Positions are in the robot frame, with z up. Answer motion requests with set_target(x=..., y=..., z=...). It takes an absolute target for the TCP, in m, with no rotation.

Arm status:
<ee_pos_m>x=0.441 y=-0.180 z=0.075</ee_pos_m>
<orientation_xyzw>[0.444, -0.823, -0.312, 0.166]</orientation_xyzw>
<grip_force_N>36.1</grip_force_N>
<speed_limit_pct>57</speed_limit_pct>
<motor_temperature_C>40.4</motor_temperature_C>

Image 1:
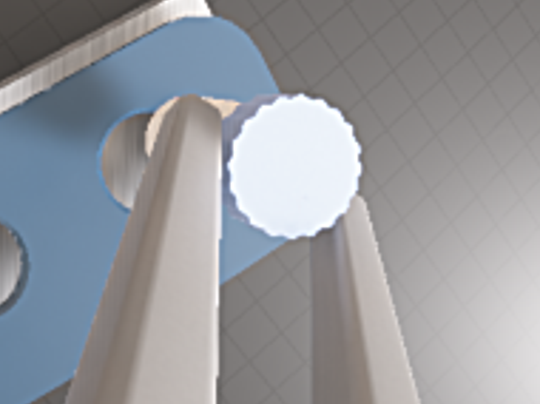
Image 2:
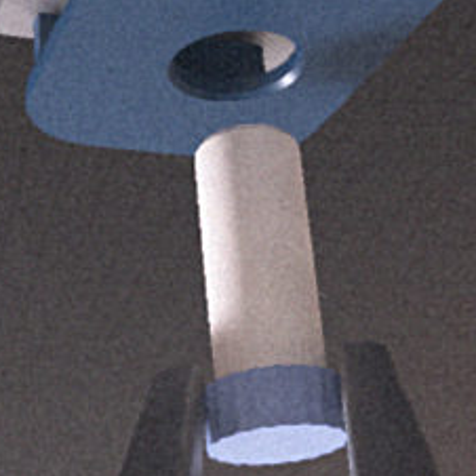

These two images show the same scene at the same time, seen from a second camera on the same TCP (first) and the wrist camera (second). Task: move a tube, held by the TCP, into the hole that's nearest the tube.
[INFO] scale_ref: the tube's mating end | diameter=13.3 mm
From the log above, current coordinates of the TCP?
x=0.441 y=-0.180 z=0.075
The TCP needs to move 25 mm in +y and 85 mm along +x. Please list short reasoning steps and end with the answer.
Now at x=0.441 y=-0.180 z=0.075
Move by x=0.085 y=0.025 z=0.000
x: 0.441 + 0.085 = 0.526
y: -0.180 + 0.025 = -0.155
z: 0.075 + 0.000 = 0.075
So: set_target(x=0.526, y=-0.155, z=0.075)
